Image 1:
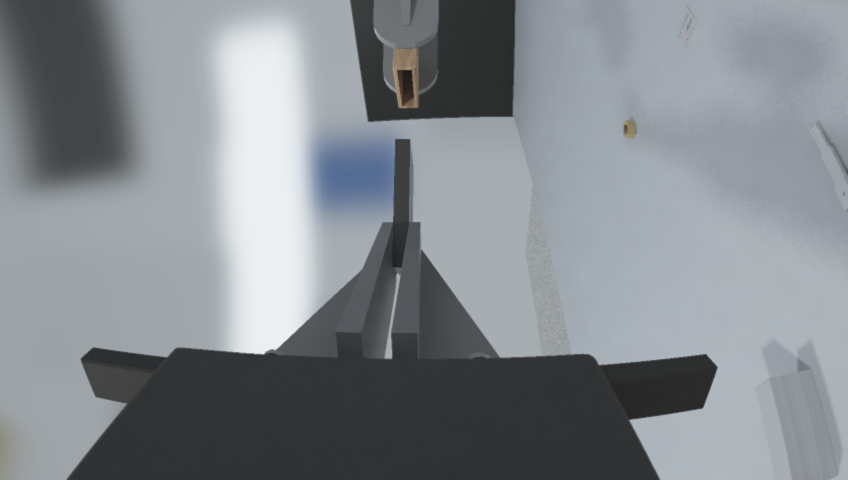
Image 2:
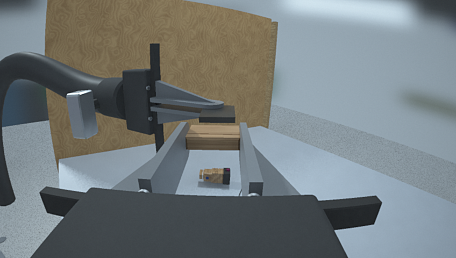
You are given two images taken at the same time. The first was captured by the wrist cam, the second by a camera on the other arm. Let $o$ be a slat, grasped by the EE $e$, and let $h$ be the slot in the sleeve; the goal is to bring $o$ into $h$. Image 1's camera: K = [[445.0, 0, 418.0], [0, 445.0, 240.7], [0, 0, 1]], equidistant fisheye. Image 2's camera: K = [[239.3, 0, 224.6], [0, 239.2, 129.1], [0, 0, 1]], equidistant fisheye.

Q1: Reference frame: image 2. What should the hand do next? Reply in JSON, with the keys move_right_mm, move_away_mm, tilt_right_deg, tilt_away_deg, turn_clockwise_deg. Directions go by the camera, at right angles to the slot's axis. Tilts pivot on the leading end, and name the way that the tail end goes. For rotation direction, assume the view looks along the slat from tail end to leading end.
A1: {"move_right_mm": 0.1, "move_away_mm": 0.1, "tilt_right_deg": 0, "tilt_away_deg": 0, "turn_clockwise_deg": 0}
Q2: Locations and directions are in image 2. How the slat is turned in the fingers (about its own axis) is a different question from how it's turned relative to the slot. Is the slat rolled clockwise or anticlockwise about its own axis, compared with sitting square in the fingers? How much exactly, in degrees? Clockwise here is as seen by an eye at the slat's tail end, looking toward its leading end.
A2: 0 deg
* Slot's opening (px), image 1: [406, 89]
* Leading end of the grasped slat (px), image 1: [405, 154]
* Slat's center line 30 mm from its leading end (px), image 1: [403, 236]
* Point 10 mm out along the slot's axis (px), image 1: [406, 112]
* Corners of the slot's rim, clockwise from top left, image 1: [396, 70], [411, 69], [414, 106], [402, 106]
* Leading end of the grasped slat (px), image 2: [216, 120]
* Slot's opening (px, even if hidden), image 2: [215, 130]
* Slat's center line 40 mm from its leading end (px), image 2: [219, 108]
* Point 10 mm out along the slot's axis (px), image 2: [215, 126]
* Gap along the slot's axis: 26.6 mm
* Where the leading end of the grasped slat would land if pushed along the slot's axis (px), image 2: [214, 130]
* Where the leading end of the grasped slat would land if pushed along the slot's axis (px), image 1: [406, 89]
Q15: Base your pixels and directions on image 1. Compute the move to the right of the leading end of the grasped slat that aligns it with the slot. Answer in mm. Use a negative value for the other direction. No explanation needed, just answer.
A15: 0.1
